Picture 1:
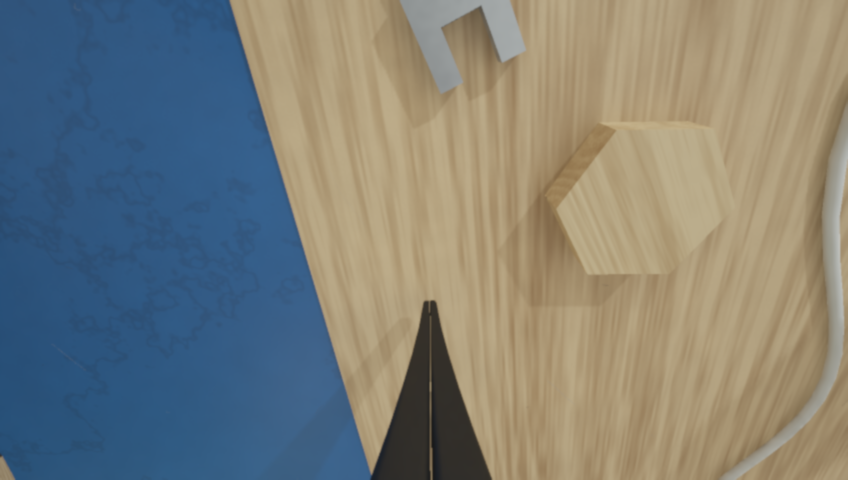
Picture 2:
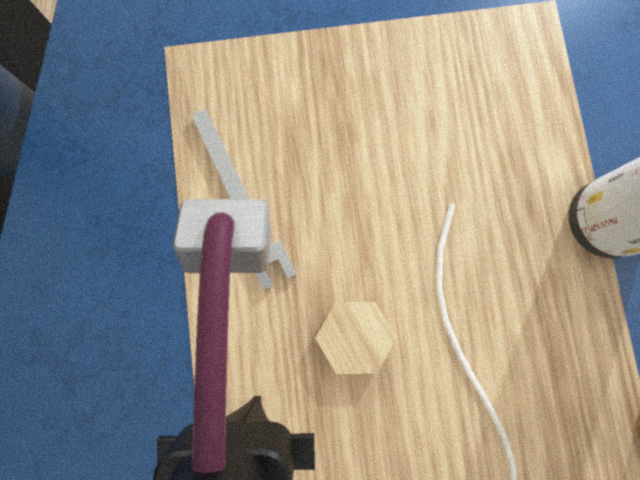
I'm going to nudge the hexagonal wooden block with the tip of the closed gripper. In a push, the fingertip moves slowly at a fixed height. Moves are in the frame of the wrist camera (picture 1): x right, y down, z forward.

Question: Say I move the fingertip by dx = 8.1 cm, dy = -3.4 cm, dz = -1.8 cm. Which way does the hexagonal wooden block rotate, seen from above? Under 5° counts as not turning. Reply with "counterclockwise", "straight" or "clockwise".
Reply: counterclockwise

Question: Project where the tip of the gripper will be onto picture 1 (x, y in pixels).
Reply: (643, 221)

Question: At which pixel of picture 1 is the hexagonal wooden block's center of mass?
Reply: (635, 200)

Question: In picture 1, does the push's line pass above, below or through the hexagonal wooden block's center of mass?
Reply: Below it

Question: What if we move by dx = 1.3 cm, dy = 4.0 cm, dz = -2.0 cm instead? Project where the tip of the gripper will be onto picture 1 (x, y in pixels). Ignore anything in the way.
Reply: (464, 420)

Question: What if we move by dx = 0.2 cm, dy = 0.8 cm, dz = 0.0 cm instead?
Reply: (433, 322)
